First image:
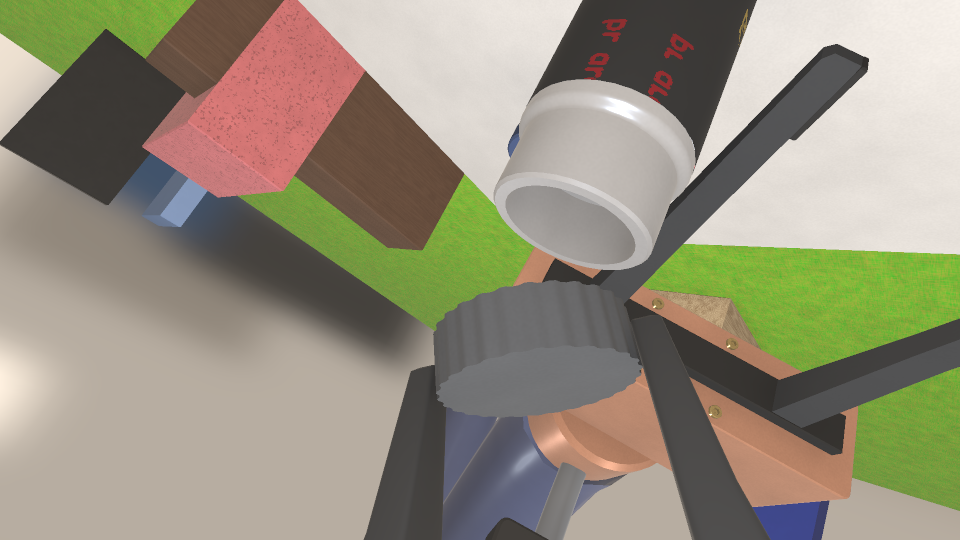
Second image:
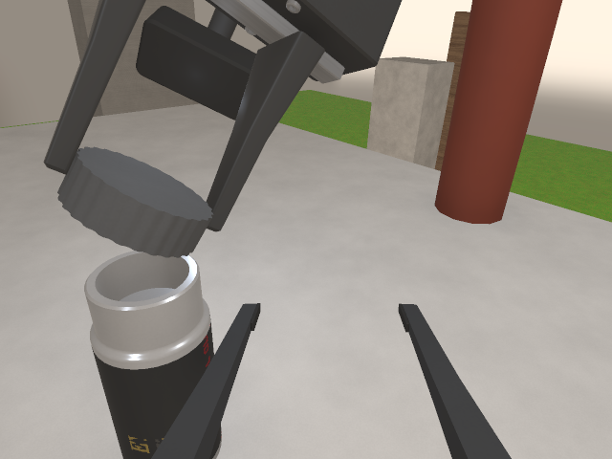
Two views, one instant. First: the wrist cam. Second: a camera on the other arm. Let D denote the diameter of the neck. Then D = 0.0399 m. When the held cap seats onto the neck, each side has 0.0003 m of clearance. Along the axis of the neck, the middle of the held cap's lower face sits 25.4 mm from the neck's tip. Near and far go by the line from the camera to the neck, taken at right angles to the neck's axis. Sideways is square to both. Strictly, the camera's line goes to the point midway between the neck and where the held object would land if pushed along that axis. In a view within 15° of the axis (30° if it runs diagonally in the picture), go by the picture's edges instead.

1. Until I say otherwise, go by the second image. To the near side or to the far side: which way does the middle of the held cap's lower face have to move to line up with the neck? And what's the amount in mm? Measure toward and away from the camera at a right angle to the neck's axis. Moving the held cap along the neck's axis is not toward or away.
5 mm to the far side

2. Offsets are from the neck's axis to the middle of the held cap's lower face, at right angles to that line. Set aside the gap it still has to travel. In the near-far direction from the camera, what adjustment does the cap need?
Move it farther from the camera.

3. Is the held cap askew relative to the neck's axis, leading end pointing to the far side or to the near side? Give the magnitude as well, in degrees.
0.3 deg to the near side
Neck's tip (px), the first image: (567, 228)
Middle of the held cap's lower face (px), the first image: (529, 329)
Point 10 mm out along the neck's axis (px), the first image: (551, 263)
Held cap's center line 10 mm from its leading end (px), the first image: (536, 370)
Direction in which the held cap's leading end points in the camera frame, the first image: [-0.09, -0.84, 0.53]
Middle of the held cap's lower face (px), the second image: (131, 219)
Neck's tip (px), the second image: (143, 274)
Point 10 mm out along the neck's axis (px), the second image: (139, 251)
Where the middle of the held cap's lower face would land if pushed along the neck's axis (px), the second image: (143, 282)
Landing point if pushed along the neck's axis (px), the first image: (569, 239)

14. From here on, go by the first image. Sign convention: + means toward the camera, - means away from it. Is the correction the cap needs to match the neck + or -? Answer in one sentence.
The correction is +.

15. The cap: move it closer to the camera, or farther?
Closer

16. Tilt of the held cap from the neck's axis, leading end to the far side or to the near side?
Far side

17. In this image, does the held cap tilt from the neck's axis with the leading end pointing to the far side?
Yes
